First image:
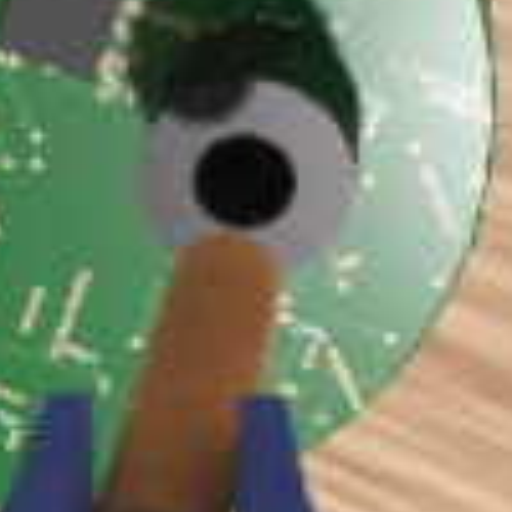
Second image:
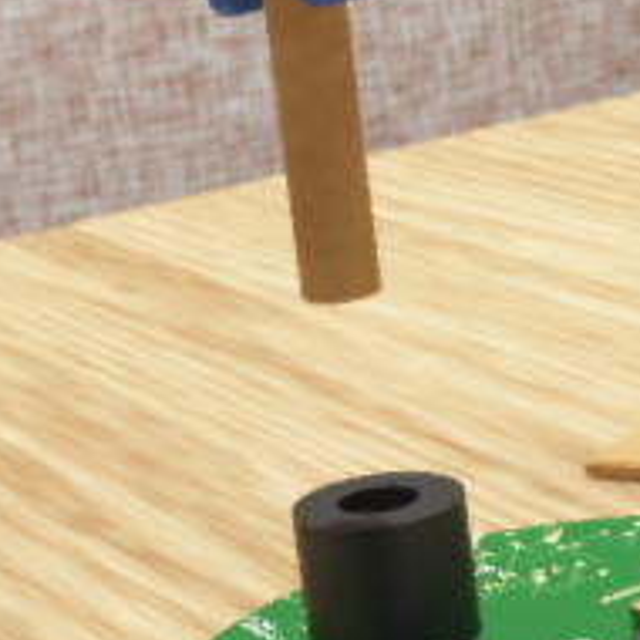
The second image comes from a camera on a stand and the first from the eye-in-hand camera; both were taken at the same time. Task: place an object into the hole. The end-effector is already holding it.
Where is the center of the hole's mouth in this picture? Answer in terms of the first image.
(243,182)

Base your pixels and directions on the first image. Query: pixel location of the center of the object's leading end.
(225,284)

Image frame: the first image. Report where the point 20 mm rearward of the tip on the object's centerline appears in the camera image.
(193,403)

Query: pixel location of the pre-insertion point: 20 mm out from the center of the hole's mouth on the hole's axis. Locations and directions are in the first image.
(222,281)

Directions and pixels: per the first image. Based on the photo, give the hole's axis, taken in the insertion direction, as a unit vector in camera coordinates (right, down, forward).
[0.24, -0.47, 0.85]

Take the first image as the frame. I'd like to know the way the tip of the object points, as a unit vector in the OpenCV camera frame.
[0.26, -0.45, 0.85]

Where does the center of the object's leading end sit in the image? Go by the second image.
(341,292)

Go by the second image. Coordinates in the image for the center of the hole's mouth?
(378,499)

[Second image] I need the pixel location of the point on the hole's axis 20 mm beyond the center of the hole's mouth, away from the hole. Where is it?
(354,316)

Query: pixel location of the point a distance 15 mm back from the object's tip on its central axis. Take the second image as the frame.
(323,151)

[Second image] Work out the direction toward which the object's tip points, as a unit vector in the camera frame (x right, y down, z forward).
[0.11, 0.97, 0.24]

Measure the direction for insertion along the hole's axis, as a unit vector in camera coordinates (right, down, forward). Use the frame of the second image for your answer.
[0.11, 0.97, 0.21]

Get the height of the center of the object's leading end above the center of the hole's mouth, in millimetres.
22.8

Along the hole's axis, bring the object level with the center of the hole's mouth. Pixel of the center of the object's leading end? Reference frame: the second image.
(368,502)

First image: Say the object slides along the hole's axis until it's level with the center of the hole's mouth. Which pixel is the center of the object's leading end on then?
(249,170)

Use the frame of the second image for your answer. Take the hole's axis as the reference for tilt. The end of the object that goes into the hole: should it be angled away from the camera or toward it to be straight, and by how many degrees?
Toward the camera, 2°

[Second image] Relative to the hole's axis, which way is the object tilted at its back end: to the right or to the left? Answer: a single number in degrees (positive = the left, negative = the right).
0

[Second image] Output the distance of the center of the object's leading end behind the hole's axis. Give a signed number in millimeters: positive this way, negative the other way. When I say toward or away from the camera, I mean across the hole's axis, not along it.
-0.5

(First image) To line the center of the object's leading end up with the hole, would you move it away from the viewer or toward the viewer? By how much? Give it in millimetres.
1.1 mm away
